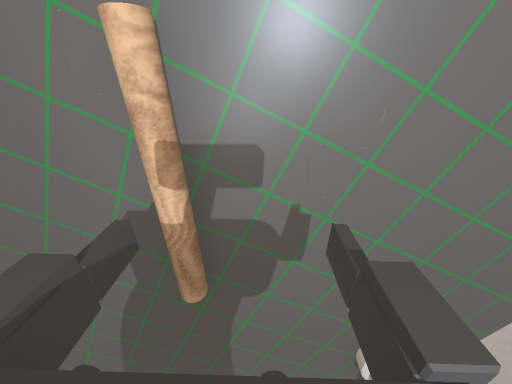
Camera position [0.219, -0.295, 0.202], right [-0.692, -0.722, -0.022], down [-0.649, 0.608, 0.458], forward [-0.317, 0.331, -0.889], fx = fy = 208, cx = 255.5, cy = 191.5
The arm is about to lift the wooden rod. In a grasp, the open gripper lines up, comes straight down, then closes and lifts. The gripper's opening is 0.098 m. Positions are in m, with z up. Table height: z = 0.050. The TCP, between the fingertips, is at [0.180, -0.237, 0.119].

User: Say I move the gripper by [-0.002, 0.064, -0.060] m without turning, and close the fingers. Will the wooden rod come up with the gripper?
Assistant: Yes.

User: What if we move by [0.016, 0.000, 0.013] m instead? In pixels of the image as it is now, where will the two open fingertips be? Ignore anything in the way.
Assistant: [84, 232] and [315, 237]

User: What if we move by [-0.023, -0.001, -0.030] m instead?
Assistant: [189, 225] and [336, 228]

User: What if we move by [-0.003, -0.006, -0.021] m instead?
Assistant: [163, 209] and [329, 212]

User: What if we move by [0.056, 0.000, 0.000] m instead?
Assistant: [20, 157] and [251, 161]

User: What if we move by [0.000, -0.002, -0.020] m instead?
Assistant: [154, 211] and [321, 214]

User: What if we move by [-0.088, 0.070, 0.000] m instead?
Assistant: [188, 352] and [318, 356]

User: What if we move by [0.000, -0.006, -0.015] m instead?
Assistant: [154, 212] and [329, 215]

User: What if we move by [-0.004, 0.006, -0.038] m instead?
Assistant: [164, 207] and [308, 209]
